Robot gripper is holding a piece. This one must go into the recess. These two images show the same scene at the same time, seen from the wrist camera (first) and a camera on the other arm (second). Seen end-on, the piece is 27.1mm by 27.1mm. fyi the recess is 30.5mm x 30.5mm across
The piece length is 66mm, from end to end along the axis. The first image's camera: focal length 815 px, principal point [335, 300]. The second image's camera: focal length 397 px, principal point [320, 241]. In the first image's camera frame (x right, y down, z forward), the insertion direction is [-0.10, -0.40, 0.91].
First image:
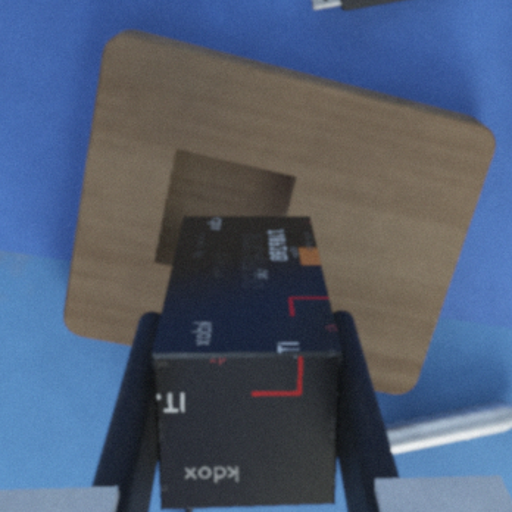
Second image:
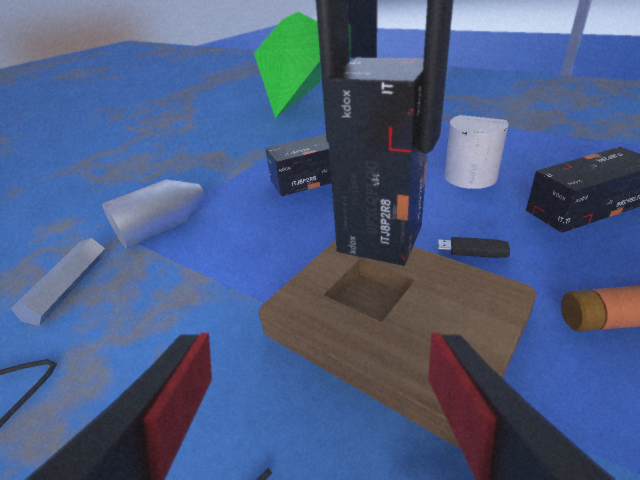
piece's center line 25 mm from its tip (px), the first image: [247, 320]
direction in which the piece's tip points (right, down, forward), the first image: [-0.10, -0.40, 0.91]

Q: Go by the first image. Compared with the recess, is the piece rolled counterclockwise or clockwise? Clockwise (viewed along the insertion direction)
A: counterclockwise
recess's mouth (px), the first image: [224, 220]
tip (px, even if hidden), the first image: [247, 273]

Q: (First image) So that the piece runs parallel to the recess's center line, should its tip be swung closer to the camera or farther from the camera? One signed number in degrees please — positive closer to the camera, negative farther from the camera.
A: 0
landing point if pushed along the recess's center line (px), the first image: [247, 230]
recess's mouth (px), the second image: [369, 287]
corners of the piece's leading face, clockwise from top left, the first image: [186, 217], [307, 218], [304, 326], [190, 327]
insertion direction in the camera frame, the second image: [0.08, 0.80, 0.59]
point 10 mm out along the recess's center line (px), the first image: [223, 232]

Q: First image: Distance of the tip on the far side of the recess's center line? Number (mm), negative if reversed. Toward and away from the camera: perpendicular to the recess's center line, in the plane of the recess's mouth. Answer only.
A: 2

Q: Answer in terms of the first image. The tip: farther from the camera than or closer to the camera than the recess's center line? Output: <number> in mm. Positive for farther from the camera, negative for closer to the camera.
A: 2

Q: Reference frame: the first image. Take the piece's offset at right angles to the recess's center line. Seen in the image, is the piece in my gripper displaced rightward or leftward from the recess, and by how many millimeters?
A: Rightward, 6 mm

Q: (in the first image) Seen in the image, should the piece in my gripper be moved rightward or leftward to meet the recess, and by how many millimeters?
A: Leftward, 6 mm
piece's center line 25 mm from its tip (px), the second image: [380, 185]
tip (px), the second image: [380, 239]
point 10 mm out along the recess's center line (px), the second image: [369, 270]
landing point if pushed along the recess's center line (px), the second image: [380, 294]
